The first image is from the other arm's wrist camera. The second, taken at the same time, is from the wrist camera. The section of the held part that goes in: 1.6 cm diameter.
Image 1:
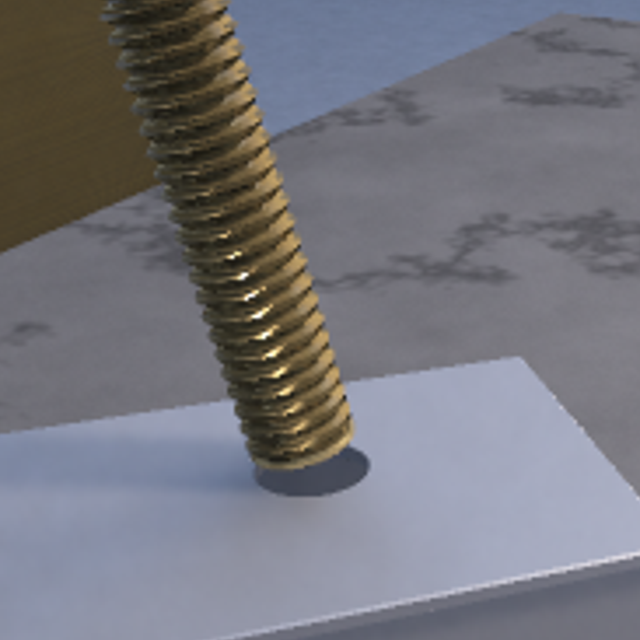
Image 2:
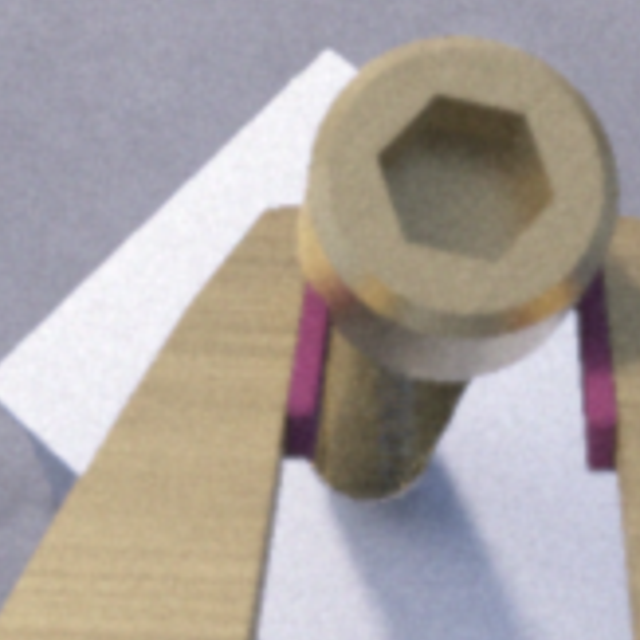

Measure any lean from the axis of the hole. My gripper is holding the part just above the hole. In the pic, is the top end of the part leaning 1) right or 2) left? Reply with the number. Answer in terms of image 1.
2
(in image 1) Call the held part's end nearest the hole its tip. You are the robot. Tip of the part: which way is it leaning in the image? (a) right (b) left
a
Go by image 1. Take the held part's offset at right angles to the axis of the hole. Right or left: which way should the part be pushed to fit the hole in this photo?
It should be pushed to the right.
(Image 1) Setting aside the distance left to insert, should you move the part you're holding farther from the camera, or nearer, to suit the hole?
Nearer
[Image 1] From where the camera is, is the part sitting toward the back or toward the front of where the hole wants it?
back
